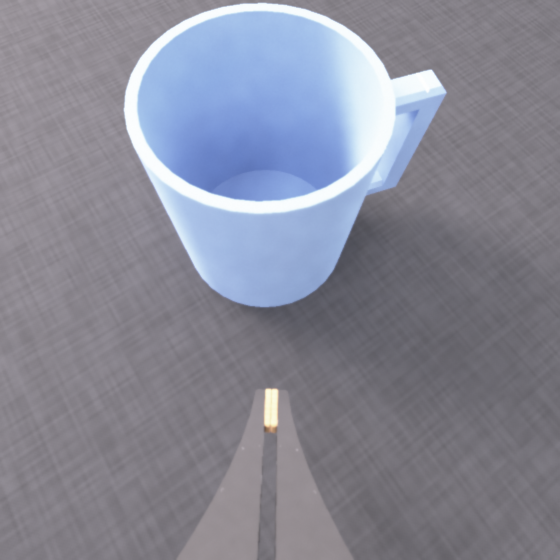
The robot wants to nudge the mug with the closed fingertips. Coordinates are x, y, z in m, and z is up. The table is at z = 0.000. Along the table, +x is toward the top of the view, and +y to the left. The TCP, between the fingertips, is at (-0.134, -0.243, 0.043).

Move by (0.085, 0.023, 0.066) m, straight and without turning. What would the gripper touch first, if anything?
The mug

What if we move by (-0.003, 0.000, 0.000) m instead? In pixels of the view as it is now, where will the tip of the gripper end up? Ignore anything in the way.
(271, 400)
